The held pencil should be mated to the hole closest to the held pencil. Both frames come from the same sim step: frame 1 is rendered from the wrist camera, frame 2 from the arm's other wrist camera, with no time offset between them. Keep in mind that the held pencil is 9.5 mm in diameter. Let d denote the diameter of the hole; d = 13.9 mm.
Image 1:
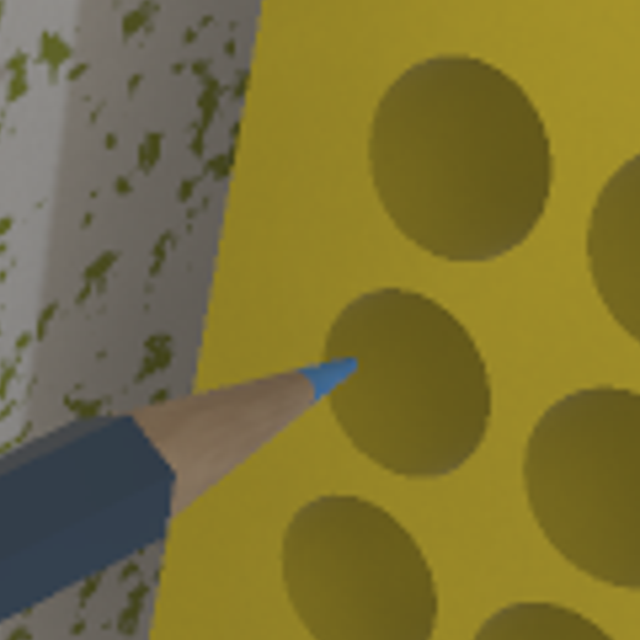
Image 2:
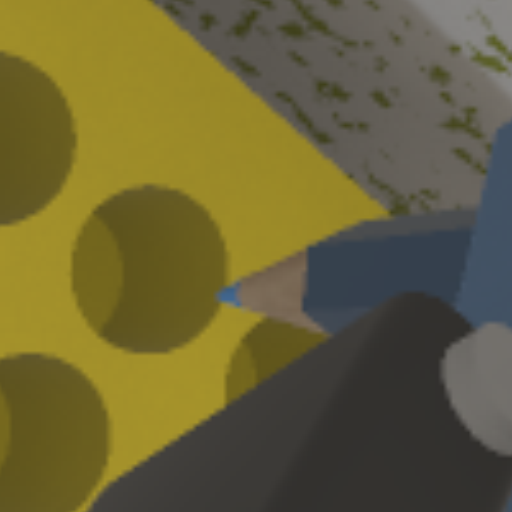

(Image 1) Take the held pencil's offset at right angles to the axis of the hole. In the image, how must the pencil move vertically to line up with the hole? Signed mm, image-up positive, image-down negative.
-2.8 mm

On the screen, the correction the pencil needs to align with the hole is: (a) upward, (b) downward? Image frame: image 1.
(b) downward

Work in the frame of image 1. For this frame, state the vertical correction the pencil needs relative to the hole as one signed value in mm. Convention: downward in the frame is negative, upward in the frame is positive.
-2.8 mm

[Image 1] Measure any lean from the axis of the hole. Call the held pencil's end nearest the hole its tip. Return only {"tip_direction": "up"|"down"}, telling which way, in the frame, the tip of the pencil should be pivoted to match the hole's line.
{"tip_direction": "down"}

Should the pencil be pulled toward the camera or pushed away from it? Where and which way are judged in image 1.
pushed

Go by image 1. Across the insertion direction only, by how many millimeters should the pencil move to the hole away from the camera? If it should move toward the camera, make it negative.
+2.6 mm

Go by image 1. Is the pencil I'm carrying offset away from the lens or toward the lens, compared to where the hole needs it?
It's offset toward the lens.
